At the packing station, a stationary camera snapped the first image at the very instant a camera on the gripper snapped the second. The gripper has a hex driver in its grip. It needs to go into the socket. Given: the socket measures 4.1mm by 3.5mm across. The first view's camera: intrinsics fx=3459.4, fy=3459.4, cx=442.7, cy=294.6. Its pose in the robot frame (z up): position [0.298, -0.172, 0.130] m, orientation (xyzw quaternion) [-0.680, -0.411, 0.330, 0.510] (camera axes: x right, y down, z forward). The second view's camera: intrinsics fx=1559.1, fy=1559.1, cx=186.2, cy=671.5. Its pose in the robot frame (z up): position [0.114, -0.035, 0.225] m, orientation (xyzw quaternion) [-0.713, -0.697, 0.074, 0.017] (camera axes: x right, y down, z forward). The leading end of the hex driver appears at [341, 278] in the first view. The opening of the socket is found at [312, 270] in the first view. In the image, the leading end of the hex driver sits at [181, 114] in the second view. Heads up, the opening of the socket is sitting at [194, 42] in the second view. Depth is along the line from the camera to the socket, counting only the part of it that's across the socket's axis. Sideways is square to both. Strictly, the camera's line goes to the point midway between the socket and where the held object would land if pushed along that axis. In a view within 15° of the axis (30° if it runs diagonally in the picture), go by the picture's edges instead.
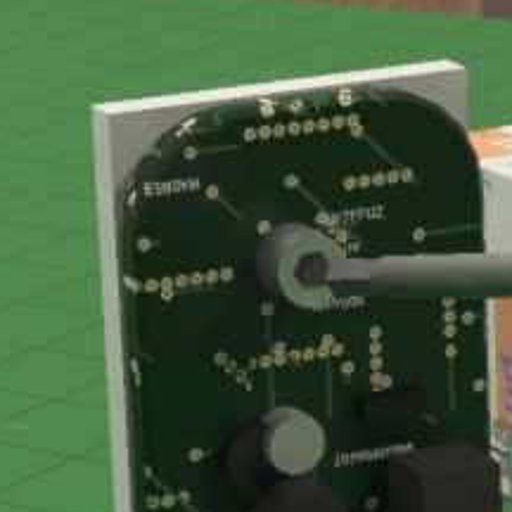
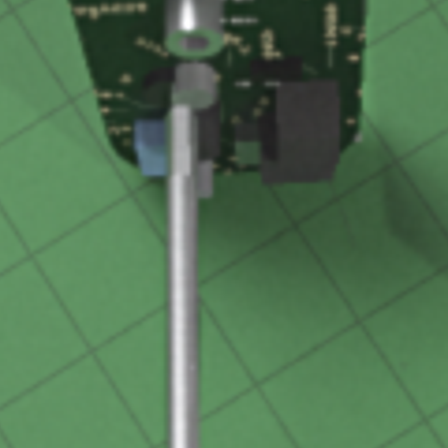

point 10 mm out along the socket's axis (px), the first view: [358, 294]
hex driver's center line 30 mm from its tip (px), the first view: [490, 275]
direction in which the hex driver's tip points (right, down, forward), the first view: [-0.43, 0.00, 0.90]
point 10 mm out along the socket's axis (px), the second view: [196, 121]
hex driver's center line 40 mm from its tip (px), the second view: [183, 410]
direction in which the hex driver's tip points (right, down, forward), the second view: [-0.01, -0.94, 0.35]
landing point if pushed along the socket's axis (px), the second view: [180, 35]
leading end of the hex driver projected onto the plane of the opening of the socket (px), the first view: [296, 254]

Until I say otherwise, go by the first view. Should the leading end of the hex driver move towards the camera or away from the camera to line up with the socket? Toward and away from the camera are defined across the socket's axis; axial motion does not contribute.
away

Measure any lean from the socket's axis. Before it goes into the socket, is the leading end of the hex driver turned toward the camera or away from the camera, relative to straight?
away

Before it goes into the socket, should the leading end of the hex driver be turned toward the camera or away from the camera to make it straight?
toward

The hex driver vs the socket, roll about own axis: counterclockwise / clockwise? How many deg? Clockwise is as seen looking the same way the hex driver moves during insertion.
clockwise, 4.8°

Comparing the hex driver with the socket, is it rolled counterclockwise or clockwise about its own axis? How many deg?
clockwise, 4.8°

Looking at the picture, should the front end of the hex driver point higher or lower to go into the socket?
higher

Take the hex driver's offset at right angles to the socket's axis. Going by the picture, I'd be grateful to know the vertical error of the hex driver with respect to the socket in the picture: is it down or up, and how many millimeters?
Up, 1 mm

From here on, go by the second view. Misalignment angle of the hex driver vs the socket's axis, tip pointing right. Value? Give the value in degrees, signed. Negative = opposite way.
0.4
